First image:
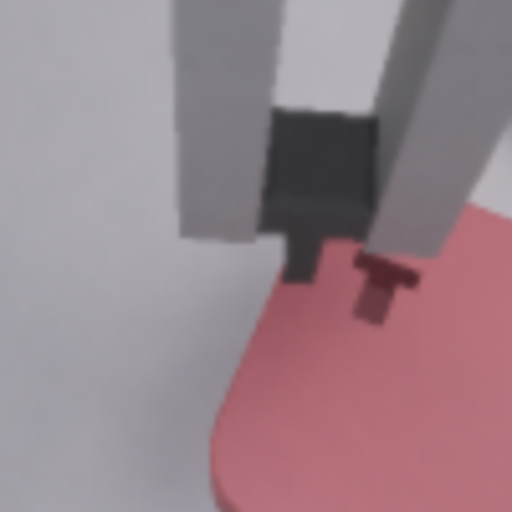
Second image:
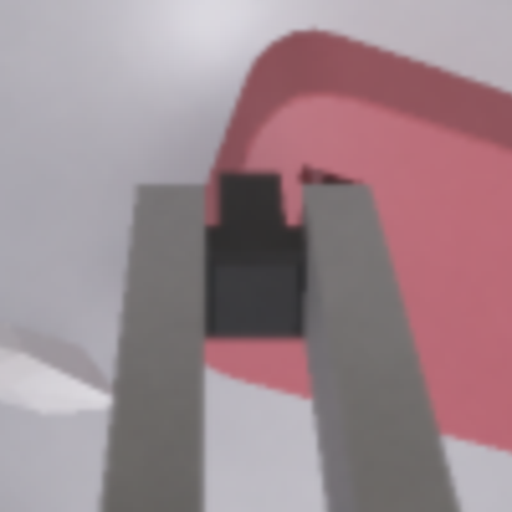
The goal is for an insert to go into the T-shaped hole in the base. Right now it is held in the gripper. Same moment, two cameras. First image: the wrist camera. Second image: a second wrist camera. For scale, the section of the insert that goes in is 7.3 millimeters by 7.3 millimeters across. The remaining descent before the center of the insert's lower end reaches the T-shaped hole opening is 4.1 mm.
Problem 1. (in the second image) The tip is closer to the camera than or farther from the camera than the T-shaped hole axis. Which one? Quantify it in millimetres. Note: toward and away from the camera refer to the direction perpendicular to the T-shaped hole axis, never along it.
Closer, 3 mm

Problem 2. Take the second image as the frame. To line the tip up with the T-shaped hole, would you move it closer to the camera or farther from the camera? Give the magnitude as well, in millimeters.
Farther, 3 mm

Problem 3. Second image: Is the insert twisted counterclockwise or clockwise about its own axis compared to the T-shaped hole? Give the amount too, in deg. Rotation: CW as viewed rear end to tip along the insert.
Counterclockwise, 18°

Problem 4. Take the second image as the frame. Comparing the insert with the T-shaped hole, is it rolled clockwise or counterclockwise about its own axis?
Counterclockwise

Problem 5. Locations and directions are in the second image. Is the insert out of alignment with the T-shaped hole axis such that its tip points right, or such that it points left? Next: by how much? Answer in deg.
Left, 1°

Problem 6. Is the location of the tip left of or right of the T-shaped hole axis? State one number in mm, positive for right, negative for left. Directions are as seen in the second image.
-9

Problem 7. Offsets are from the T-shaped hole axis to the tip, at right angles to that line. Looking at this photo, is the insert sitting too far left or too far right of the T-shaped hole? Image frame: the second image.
It's sitting too far left.

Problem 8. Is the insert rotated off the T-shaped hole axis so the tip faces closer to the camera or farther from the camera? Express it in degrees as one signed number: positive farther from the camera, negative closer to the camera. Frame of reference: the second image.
3

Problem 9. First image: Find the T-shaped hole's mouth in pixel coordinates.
(378,290)

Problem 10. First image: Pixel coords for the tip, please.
(299,252)

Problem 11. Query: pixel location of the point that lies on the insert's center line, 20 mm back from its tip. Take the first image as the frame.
(316,178)

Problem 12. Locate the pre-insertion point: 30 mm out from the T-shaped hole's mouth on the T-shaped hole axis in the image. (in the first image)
(420,198)

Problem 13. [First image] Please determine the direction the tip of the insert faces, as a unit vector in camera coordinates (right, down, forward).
[0.03, 0.34, 0.94]

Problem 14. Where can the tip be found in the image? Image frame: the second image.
(248,198)

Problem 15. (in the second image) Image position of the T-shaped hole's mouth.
(321,200)

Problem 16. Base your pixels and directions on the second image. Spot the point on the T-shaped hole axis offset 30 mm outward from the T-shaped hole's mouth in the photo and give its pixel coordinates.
(340,336)

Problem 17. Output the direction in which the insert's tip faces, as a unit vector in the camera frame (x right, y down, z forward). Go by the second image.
[0.00, -0.46, 0.89]

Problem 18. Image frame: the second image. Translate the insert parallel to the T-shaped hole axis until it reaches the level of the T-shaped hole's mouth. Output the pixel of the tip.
(247,182)

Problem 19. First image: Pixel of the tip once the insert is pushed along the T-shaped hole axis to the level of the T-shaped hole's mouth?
(296,264)

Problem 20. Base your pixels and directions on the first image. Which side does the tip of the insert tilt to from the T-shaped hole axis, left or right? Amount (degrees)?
0°
